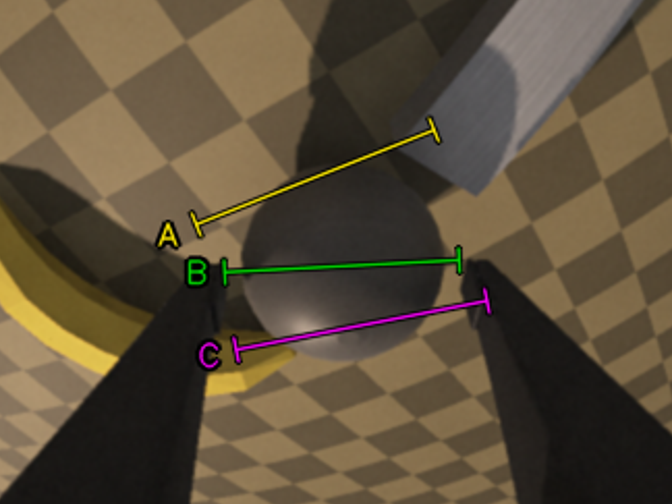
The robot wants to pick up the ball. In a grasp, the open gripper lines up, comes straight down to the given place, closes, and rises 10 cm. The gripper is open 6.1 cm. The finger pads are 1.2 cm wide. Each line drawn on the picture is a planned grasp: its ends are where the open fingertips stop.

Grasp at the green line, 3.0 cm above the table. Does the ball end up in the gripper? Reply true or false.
true
